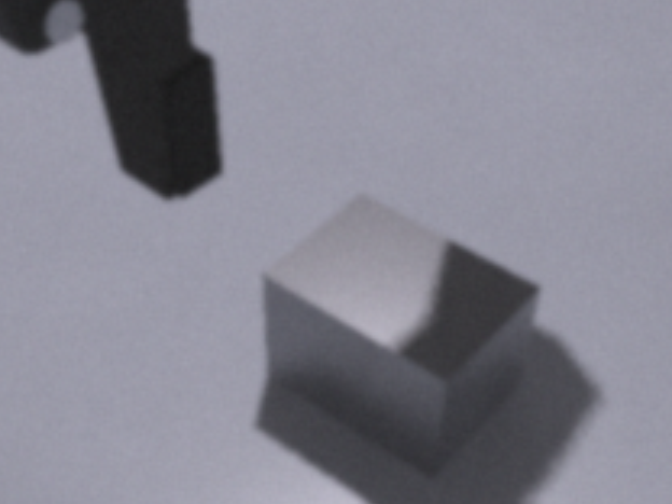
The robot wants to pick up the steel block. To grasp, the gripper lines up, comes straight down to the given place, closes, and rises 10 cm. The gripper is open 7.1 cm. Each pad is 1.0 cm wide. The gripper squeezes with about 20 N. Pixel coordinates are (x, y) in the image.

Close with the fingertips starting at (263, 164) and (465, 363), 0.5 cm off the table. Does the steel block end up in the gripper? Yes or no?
No
